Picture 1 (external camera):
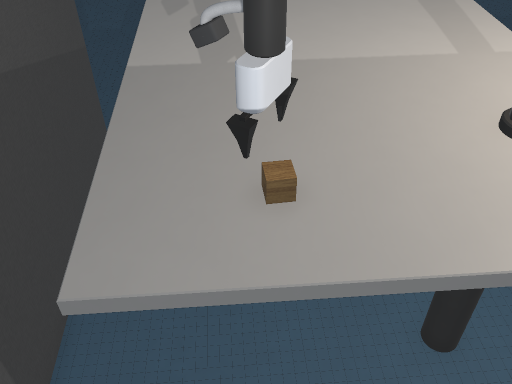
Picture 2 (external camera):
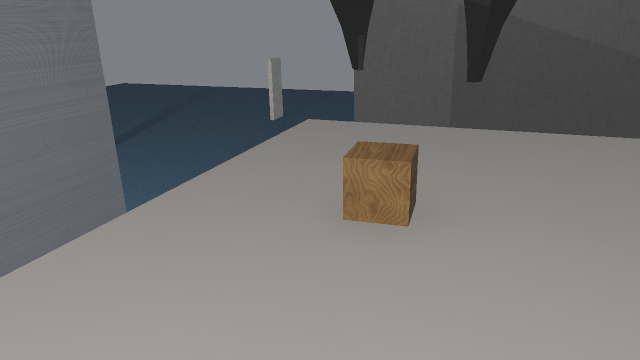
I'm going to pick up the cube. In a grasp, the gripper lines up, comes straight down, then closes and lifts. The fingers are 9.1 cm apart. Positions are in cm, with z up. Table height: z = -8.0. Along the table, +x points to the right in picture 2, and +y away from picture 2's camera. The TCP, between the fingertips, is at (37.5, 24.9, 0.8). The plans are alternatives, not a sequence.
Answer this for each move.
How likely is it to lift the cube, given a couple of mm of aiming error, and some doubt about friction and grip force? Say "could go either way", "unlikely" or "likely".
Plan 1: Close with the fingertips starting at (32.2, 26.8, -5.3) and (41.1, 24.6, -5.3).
could go either way
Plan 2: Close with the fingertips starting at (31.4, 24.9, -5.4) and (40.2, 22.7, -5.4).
likely
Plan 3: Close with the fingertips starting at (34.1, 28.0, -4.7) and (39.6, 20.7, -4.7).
unlikely
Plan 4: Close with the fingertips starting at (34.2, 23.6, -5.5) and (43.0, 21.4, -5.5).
unlikely
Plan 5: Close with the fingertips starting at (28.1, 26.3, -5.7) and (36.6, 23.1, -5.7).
unlikely
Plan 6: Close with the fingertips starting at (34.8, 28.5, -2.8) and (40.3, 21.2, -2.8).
unlikely
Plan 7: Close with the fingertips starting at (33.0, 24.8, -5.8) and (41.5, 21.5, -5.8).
likely
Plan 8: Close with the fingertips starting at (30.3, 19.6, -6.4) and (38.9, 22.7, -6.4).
unlikely
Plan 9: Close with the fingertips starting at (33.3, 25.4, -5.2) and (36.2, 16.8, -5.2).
unlikely
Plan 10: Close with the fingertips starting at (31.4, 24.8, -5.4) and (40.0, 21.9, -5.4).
likely
